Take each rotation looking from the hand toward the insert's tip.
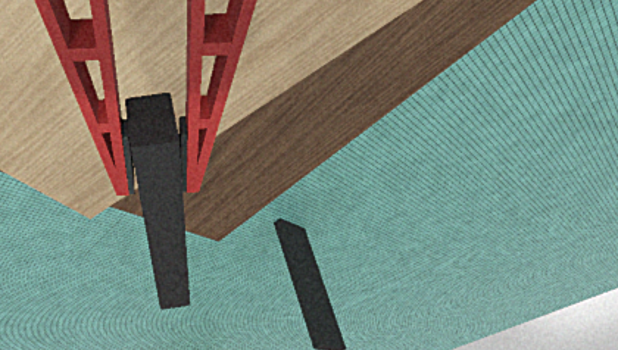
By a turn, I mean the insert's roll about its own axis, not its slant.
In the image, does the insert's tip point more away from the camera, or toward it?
away

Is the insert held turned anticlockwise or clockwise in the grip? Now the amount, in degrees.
4 degrees anticlockwise
